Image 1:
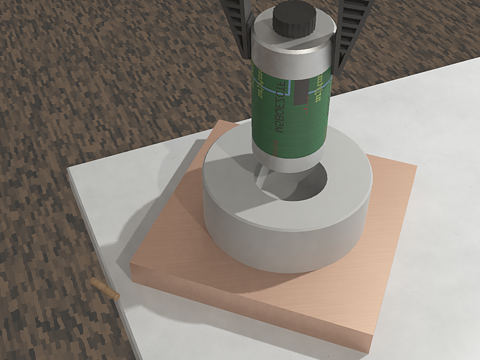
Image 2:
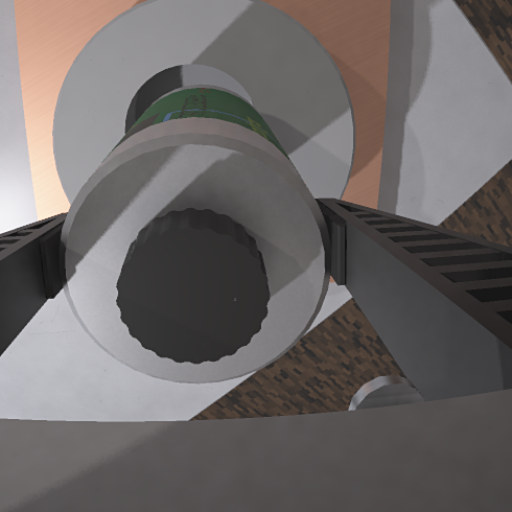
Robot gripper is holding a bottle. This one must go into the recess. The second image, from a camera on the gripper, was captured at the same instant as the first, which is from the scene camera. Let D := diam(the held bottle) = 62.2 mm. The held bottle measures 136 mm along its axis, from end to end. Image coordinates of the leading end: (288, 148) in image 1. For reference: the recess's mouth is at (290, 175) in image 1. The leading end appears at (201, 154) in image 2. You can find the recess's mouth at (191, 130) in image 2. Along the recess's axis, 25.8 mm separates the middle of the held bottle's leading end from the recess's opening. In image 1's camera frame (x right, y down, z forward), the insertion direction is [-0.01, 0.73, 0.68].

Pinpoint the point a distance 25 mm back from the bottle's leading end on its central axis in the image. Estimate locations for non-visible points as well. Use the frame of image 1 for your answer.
(289, 126)

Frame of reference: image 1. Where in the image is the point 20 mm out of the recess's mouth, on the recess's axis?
(291, 158)

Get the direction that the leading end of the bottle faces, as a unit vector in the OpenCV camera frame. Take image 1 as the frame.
[0.02, 0.69, 0.73]

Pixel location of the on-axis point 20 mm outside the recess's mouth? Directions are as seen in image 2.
(190, 141)

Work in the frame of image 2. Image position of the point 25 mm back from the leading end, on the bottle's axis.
(200, 168)

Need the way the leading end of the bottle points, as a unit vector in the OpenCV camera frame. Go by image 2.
[0.02, -0.34, 0.94]

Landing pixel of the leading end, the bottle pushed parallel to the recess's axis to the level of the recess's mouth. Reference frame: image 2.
(202, 139)

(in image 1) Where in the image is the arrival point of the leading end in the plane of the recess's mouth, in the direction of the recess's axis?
(286, 170)

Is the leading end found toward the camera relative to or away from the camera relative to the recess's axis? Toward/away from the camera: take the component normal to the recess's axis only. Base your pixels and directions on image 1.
away

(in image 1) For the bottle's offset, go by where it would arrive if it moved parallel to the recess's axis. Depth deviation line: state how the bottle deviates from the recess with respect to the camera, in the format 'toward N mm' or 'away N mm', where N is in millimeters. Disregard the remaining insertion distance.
away 6 mm

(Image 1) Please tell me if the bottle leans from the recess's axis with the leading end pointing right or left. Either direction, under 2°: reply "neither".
neither

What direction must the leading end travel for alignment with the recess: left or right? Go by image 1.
right

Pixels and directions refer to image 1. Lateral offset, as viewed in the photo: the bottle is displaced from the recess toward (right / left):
Left

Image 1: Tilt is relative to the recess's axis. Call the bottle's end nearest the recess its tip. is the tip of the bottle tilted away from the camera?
yes

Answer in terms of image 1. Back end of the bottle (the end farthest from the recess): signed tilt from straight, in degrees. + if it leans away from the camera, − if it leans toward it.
-4°
